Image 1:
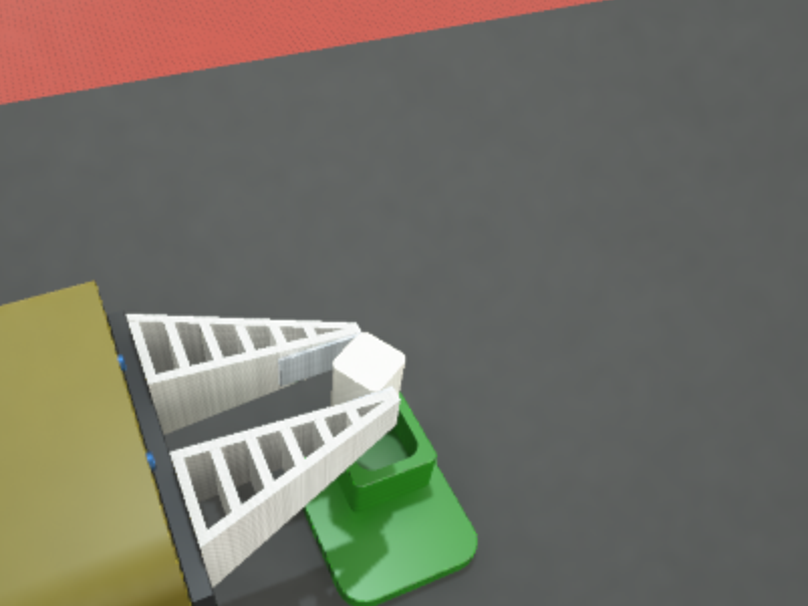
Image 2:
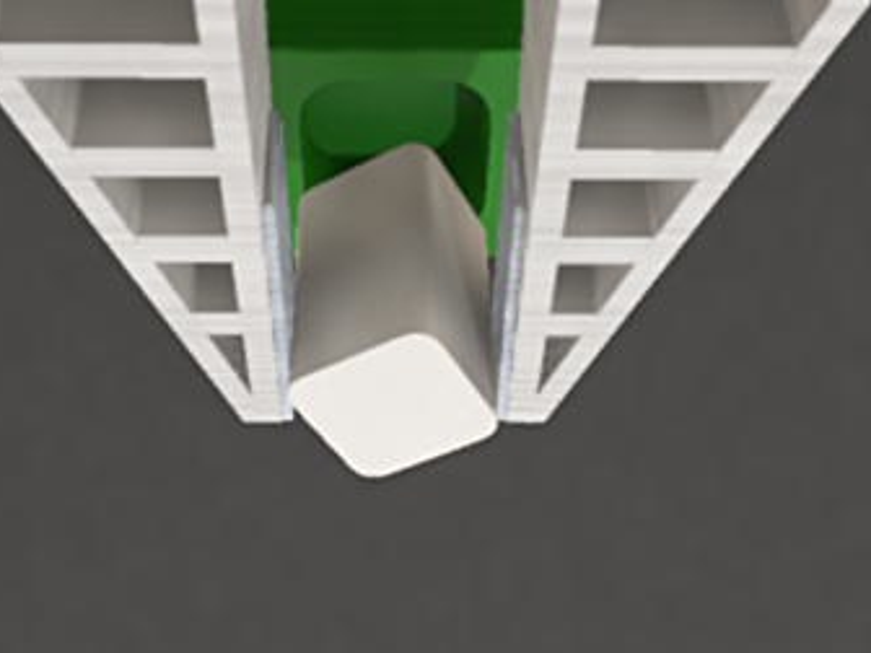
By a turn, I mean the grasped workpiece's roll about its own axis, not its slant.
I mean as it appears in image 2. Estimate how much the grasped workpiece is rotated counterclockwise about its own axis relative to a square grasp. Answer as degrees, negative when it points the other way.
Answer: +30

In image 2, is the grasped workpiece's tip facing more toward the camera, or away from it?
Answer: Away
